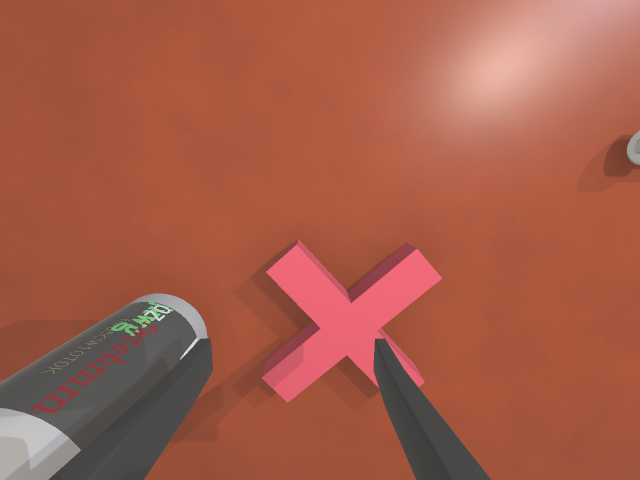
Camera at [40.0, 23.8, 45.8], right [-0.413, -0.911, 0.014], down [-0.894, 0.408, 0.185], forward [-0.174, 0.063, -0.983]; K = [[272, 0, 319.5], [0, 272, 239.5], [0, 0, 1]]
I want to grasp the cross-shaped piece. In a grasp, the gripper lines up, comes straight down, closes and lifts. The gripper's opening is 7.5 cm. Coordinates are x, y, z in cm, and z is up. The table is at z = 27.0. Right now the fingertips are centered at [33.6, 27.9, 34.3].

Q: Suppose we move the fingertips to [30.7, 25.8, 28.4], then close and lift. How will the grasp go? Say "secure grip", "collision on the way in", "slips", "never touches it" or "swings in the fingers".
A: secure grip
